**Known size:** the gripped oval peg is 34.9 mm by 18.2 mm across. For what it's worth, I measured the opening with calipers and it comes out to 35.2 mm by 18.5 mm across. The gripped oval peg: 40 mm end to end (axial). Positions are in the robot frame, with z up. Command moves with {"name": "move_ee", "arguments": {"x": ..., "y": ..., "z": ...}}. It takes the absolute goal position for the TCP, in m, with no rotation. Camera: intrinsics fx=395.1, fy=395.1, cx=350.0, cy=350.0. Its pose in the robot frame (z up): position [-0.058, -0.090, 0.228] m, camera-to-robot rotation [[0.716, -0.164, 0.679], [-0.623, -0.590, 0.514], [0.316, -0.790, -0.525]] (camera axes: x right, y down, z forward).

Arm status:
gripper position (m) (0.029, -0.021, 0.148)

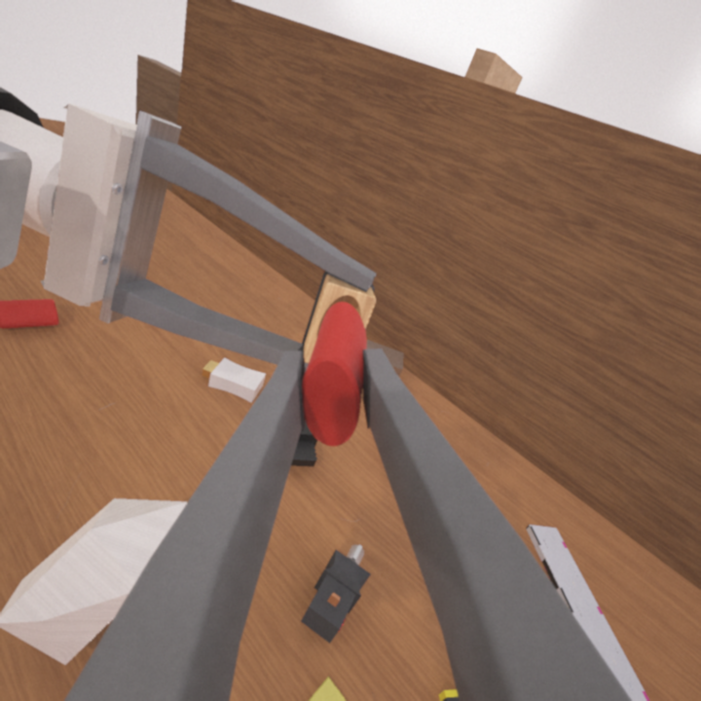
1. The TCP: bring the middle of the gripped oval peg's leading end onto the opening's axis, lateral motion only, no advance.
{"name": "move_ee", "arguments": {"x": 0.029, "y": -0.022, "z": 0.142}}
